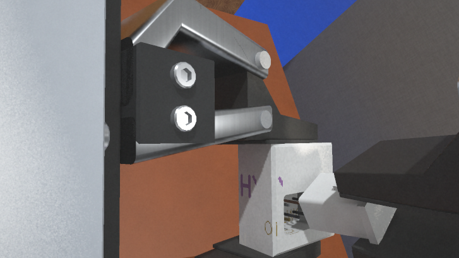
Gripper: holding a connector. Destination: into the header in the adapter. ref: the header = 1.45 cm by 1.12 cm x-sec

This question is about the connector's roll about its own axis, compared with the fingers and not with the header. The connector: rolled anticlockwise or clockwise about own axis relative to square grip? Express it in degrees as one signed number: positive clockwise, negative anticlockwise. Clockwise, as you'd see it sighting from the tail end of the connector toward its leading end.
-9
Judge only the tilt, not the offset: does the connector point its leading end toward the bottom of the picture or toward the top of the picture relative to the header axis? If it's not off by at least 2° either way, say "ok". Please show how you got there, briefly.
Leading end at (315, 200)
20 mm back along its center line: (381, 205)
If it were straight, that would be at (379, 210)
The difference has a component of 5.5 px toward the top of the picture
At about 4.1 px/mm, that's 5.5 / 4.1 = 1.3 mm
Its tail end leans asin(1.3 / 20) = 4° that way, so its leading end points toward the bottom of the picture
Final answer: down
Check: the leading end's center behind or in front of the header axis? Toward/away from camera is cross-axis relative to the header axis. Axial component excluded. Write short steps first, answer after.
Leading end at (315, 200), header at (301, 211)
Gap along the axis ≈ 1.9 mm
Pushed straight in, it lands at (310, 199)
Its miss has a component of 7.4 px away from the viewer
Scale that way ≈ 2.2 px/mm
Offset = 7.4 / 2.2 = 3.4 mm
Final answer: behind
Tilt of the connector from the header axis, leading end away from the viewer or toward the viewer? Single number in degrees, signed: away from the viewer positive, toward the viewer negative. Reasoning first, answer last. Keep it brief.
If it were straight, the connector would be seen about 51° from end-on
It's seen about 55° from end-on
Its tail end leans 55 - 51 = 4° away from the viewer, so its leading end points toward the viewer
Final answer: -4
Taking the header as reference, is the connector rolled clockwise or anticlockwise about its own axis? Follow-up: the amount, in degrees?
anticlockwise, 28°
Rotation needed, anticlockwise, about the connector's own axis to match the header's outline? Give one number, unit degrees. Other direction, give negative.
-28
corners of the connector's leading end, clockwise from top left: (320, 171), (332, 200), (310, 230), (296, 199)
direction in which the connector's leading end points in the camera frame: [-0.71, 0.10, 0.70]
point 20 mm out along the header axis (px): (363, 224)
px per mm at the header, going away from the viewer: 2.3
